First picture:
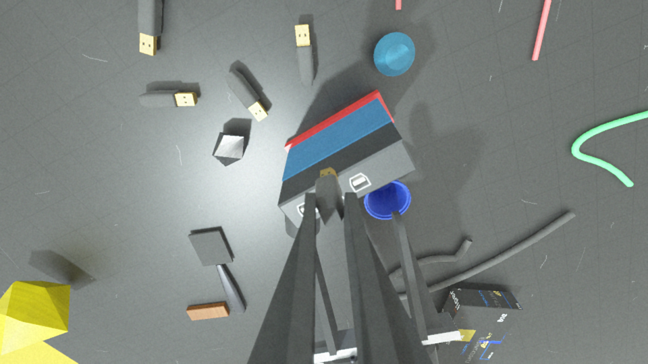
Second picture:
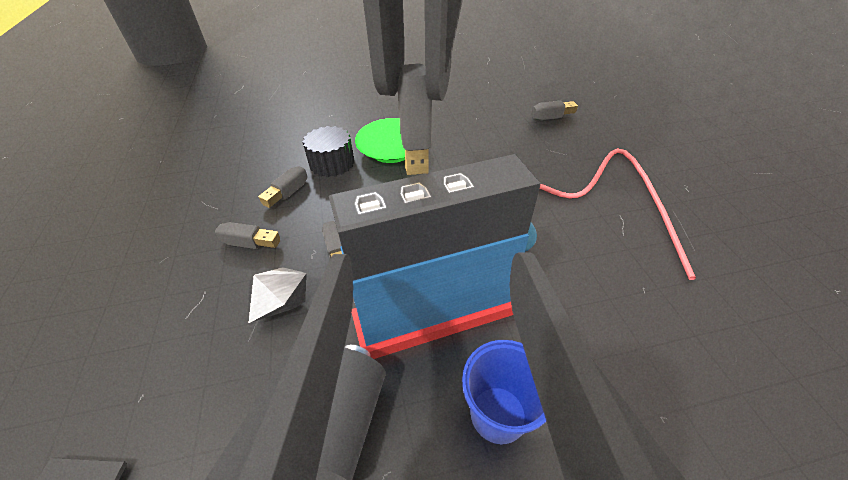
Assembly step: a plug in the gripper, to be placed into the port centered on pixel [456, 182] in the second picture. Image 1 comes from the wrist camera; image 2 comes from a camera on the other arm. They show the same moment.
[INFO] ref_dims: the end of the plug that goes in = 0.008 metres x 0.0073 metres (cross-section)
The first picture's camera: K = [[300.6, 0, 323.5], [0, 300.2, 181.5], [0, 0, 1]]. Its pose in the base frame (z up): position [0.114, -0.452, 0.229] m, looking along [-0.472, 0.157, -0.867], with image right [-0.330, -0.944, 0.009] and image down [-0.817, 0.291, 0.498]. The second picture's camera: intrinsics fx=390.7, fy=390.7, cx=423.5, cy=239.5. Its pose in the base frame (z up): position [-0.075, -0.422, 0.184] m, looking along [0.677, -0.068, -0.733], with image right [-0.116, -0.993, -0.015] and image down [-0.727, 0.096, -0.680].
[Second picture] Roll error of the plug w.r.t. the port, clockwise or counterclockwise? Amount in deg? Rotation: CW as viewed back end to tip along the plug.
clockwise, 10.5°

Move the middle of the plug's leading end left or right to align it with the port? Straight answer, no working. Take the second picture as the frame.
right

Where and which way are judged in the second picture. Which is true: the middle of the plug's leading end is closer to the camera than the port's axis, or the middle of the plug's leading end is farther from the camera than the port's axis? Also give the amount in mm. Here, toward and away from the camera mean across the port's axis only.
farther, 8 mm

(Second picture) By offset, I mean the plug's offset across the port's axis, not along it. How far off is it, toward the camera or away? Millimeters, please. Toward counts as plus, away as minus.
-8 mm

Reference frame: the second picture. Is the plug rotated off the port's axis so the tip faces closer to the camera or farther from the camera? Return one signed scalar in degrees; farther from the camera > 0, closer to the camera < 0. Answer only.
-0.4

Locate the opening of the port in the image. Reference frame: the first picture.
(359, 182)

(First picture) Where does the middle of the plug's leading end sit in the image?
(328, 174)

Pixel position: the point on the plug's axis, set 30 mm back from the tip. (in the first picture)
(329, 208)

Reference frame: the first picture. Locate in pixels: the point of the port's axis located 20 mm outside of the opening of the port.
(363, 203)

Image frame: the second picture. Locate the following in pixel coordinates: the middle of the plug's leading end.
(416, 168)

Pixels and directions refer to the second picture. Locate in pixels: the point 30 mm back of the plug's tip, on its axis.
(414, 91)

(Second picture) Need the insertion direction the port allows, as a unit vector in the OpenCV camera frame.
[0.02, 0.68, 0.73]

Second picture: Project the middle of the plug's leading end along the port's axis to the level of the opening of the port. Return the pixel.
(416, 169)

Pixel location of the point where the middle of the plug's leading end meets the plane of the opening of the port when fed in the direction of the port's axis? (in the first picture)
(328, 174)

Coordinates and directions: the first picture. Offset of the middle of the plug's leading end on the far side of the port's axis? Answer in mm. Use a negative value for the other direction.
-7
